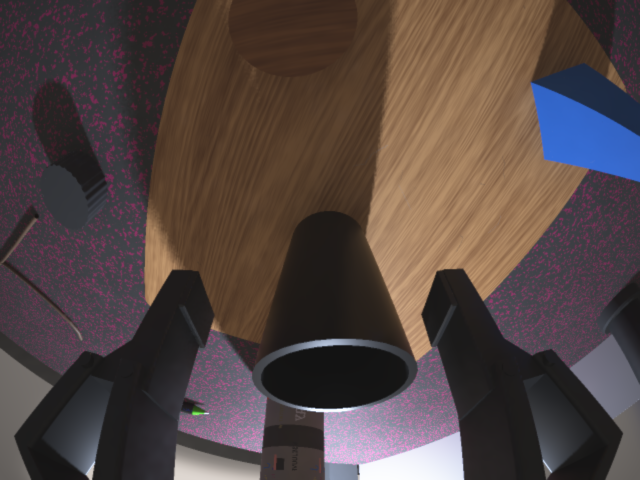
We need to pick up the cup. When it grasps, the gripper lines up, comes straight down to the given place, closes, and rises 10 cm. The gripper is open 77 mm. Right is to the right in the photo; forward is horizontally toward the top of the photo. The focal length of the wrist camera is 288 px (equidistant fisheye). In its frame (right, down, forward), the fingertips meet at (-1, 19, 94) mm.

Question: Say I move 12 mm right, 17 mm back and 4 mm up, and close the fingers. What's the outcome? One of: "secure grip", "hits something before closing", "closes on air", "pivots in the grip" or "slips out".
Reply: secure grip
